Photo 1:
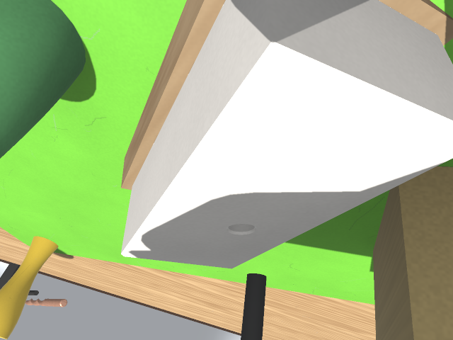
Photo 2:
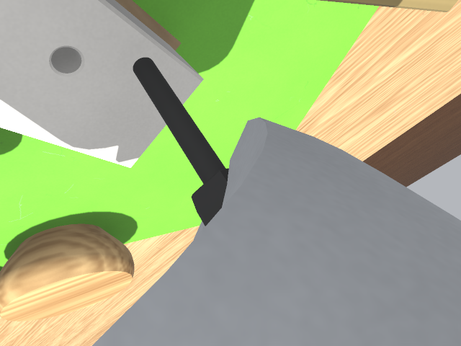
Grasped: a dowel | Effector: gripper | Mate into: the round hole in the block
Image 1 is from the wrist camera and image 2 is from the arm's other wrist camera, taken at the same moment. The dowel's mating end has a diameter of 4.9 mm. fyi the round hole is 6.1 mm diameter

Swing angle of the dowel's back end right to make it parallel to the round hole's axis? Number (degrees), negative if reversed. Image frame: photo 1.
8

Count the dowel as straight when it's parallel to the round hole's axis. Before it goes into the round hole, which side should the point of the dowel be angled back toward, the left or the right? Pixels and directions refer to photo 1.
It should be angled back toward the left.

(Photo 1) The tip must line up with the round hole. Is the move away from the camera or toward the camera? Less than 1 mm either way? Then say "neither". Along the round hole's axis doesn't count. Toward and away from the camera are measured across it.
Toward

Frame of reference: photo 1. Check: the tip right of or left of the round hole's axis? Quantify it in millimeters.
Right, 3.3 mm

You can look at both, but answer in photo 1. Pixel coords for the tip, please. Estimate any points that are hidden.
(256, 275)

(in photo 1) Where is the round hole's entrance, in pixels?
(241, 229)

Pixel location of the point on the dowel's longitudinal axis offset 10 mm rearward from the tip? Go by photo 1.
(253, 318)

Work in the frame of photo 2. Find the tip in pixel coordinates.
(143, 66)

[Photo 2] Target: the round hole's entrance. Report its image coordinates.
(67, 61)

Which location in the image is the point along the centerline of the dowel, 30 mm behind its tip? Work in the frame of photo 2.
(207, 165)

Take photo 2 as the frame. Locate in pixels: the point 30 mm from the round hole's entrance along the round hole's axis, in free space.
(121, 147)

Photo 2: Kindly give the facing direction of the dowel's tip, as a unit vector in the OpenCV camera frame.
[-0.52, -0.74, 0.43]

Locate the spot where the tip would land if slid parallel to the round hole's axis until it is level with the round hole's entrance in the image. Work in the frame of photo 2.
(130, 51)

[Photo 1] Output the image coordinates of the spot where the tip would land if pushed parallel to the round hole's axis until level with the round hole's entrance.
(255, 247)
